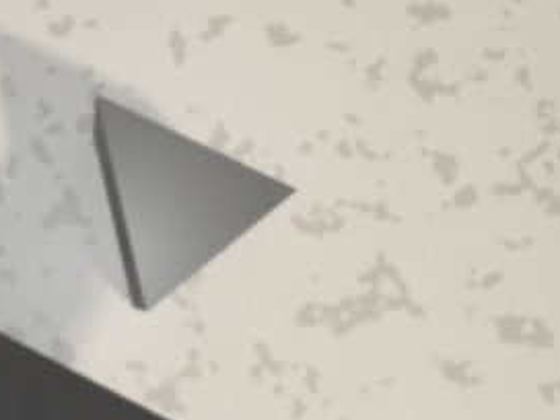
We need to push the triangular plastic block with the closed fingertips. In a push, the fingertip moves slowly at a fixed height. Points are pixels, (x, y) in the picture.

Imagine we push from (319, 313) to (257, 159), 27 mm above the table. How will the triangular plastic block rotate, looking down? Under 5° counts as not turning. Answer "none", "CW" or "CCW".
CCW

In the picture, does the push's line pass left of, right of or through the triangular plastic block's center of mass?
Right of it

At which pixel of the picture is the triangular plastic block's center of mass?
(168, 207)
